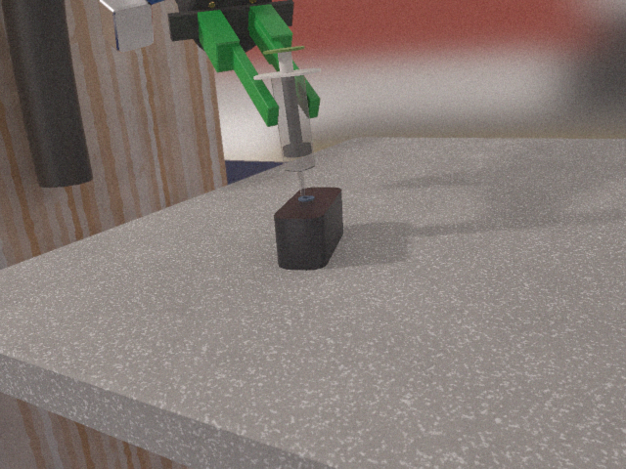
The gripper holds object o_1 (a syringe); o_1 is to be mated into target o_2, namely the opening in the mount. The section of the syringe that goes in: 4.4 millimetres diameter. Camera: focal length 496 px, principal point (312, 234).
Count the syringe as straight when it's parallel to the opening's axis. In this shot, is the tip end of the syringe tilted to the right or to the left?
It's tilted to the right.
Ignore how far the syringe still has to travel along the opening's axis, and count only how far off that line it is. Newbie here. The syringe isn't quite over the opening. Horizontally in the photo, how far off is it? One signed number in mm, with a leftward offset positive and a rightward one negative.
+2.1 mm
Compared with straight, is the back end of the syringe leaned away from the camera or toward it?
Toward the camera
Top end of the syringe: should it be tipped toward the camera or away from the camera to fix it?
away
